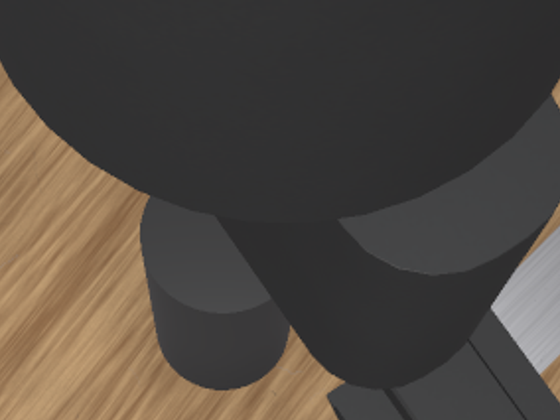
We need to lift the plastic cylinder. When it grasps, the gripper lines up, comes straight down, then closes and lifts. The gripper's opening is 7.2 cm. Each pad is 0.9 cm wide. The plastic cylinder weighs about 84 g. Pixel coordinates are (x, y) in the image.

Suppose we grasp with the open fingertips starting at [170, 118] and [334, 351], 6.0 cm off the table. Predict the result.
It's held firmly, and lifts cleanly.
